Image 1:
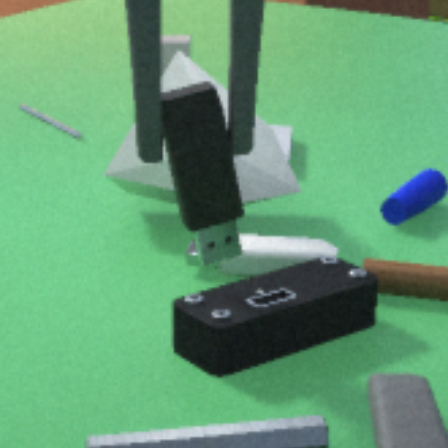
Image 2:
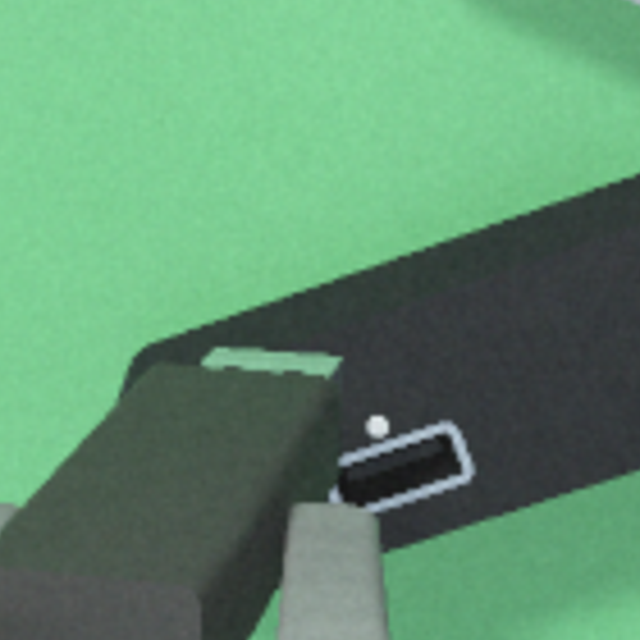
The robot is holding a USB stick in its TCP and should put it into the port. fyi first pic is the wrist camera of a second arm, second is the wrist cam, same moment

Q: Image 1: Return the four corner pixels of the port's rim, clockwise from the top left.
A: (248,300), (283,290), (293,295), (259,306)
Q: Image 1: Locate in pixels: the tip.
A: (221,257)
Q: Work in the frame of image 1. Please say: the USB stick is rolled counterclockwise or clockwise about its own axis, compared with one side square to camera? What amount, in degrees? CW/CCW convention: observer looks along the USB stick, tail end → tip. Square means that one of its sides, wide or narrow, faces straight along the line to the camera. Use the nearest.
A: Can't tell exactly from this view: somewhere between 9.0° clockwise and 22.0° counterclockwise. A closer look or another angle would help.
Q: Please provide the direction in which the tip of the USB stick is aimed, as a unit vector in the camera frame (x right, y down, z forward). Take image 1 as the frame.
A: [0.18, 0.88, 0.45]
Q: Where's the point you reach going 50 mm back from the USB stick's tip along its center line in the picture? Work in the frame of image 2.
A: (92,633)
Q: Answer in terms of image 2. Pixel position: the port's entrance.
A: (396,471)
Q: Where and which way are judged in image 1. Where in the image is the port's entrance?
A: (271,298)
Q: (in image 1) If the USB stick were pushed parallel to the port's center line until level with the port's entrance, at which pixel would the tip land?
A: (221,284)
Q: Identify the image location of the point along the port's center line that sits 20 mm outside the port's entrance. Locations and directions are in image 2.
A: (399,567)
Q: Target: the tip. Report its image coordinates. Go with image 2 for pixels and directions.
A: (278,374)
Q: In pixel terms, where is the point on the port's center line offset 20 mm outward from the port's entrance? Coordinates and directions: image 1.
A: (272,231)
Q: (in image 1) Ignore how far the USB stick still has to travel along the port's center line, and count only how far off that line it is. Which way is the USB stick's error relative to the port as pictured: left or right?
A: Left
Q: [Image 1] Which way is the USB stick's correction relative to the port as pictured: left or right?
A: Right
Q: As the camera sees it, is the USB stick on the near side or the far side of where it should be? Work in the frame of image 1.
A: the far side
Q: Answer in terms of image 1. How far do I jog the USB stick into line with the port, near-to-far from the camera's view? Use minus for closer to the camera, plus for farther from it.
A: -9.5 mm
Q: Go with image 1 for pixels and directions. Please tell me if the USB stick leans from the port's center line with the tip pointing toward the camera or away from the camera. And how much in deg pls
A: away, 2.0°
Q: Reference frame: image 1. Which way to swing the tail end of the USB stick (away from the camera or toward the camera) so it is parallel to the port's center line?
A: away
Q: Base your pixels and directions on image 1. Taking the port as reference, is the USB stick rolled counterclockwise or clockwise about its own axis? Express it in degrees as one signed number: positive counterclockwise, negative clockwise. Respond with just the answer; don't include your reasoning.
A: -20.1
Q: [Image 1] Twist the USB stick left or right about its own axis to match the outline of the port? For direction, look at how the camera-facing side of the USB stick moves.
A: right
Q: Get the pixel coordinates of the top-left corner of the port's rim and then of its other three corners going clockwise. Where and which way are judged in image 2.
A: (328,470), (448,430), (465,473), (345,512)
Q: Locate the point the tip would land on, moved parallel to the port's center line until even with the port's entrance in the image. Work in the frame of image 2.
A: (282,342)
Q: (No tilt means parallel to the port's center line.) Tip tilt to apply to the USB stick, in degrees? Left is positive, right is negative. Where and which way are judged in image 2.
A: +11.4°
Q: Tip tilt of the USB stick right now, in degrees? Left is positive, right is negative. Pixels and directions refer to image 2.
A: -11.4°
